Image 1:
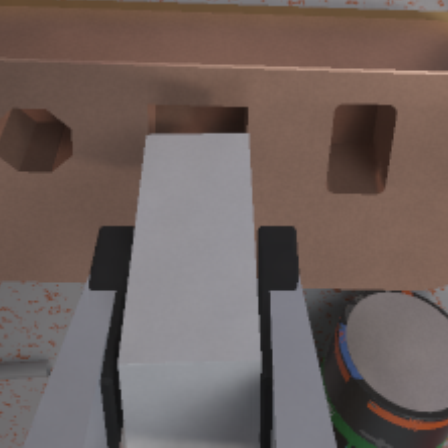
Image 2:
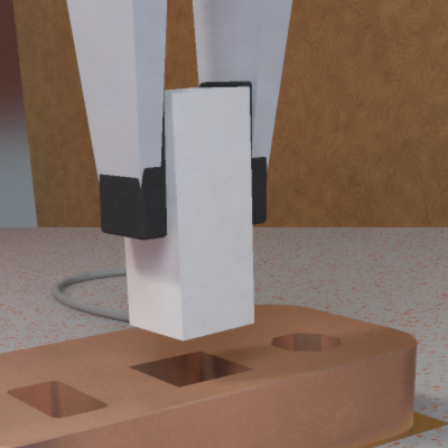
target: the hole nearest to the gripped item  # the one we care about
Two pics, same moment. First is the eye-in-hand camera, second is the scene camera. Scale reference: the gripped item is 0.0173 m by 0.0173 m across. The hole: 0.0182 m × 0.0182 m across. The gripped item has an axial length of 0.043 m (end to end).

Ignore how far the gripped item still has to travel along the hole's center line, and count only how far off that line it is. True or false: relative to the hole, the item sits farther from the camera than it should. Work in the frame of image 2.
False

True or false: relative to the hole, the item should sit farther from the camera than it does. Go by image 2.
True
